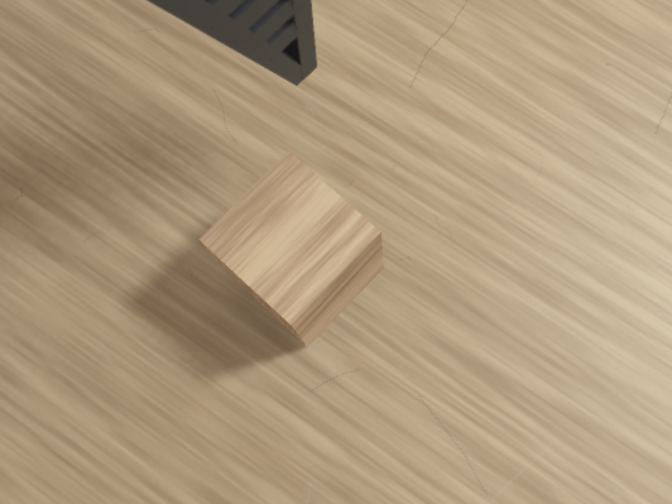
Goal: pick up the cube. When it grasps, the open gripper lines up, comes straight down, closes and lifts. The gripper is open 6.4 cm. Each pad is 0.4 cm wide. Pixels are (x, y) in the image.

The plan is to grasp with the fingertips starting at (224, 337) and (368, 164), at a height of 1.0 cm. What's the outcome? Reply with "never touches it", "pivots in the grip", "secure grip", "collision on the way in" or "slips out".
secure grip
